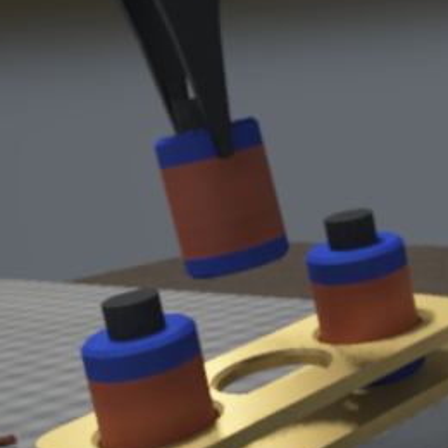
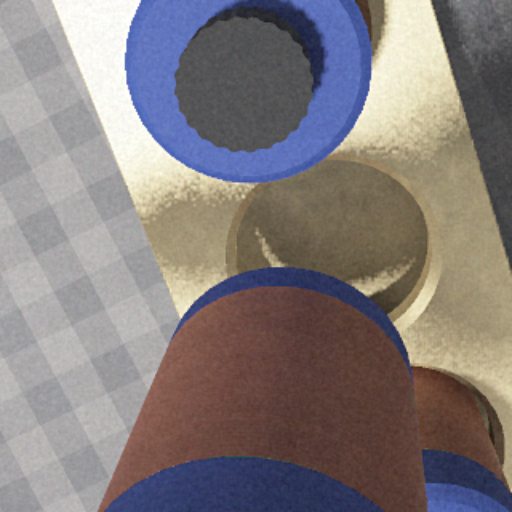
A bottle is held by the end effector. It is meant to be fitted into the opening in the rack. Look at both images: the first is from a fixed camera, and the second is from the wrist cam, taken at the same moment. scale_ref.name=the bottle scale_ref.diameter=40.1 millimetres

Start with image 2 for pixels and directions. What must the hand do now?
Tilt the bottle's tail end 5.5° to the right, pivoting on its leading end. Shift the bottle 10 mm to the right. Then guide it straight in.
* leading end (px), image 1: (239, 265)
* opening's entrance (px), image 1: (271, 370)
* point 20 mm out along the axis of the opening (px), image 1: (261, 319)
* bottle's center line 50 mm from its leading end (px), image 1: (207, 137)
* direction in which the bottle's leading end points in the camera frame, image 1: [0.24, 0.97, 0.07]
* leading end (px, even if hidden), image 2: (288, 372)
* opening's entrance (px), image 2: (334, 257)
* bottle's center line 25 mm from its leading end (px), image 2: (271, 488)
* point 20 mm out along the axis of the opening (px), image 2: (340, 305)
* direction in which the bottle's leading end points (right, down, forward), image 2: [0.10, -0.22, 0.97]
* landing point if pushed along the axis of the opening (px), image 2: (288, 261)
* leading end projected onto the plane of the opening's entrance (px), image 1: (260, 364)
